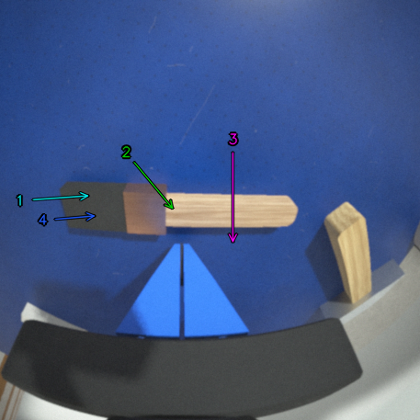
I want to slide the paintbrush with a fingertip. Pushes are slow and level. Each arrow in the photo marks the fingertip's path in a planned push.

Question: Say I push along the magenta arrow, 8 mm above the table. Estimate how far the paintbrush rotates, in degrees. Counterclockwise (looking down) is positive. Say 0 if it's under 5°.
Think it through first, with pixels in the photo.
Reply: The push goes from (232, 152) to (232, 241).
In the photo, it goes mostly down.
The center of mass is at (167, 209).
The push's line passes right of the center of mass.
Pushing down, right of the center of mass, turns it clockwise.
Answer: -25
